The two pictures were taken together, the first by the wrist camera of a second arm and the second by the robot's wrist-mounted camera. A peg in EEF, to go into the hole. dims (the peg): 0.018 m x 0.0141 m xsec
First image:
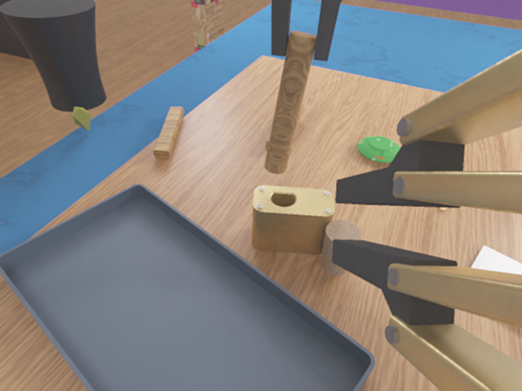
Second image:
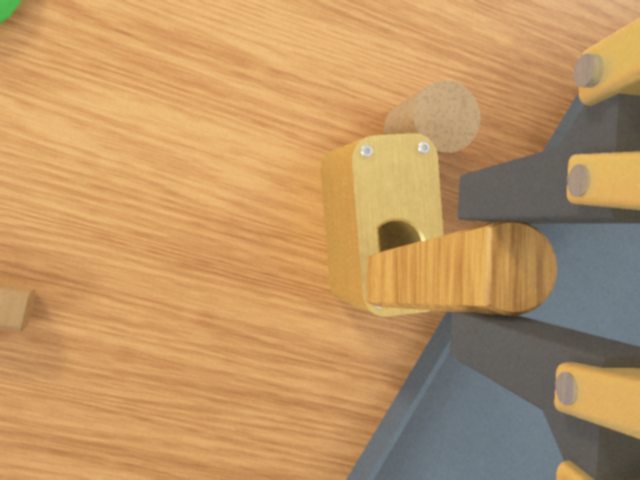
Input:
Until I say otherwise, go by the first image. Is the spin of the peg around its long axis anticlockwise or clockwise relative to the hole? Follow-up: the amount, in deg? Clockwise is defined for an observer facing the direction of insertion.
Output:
8° clockwise
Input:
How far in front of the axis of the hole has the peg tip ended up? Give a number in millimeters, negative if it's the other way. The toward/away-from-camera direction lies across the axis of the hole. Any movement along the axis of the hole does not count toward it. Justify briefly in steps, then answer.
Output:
The first image: tip at (275, 168), hole at (283, 197)
The second image: tip at (381, 279), hole at (397, 248)
Let g be the gap along the axis, d the offset away from the first image's camera, and s the offset to the right in the first image
s ≈ -9.0 mm
In the first image it looks 23.1 mm out along the axis: 0.76 g + 0.65 d + 0.01 s = 23.1
In the second image it looks -4.2 mm out along the axis: 0.35 g - 0.92 d - 0.14 s = -4.2
Solving: g = 19.2 mm, d = 13.2 mm
=> -13.2
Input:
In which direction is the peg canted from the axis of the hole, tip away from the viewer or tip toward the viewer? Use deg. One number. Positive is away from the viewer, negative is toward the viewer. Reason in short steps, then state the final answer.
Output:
If it were straight, the peg would be seen about 54° from end-on
It's seen about 59° from end-on
Its rear end leans 59 - 54 = 5° away from the viewer, so its tip points toward the viewer
=> -5
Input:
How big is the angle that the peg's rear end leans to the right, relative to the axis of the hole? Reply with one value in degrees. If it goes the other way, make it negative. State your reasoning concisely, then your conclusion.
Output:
Tip at (275, 168)
50 mm back along its center line: (287, 110)
If it were straight, that would be at (279, 112)
The difference has a component of 7.6 px to the right
At about 1.38 px/mm, that's 7.6 / 1.38 = 5.5 mm
Its rear end leans asin(5.5 / 50) = 6° that way, so its tip points to the left
=> +6
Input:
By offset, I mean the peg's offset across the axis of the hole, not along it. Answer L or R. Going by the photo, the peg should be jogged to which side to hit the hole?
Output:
R
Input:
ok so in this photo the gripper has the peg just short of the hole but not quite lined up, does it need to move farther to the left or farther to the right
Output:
farther to the right
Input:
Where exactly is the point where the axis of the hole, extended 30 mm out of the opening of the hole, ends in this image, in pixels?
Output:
(286, 168)
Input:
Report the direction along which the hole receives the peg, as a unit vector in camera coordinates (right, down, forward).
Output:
[-0.04, 0.73, 0.68]
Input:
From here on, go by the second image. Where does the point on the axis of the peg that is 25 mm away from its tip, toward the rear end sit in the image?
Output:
(401, 277)
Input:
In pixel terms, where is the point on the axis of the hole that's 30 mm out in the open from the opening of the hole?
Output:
(430, 251)
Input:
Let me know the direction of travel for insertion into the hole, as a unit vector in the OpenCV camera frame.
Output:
[-0.24, -0.02, 0.97]
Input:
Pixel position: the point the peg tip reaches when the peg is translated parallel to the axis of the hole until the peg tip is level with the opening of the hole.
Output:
(363, 275)
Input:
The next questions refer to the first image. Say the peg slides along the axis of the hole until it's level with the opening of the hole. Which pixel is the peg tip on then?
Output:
(273, 186)
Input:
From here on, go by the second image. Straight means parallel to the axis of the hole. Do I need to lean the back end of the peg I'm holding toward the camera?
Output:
No.
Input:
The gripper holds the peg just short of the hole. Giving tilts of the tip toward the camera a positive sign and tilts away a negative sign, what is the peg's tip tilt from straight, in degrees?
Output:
-6°
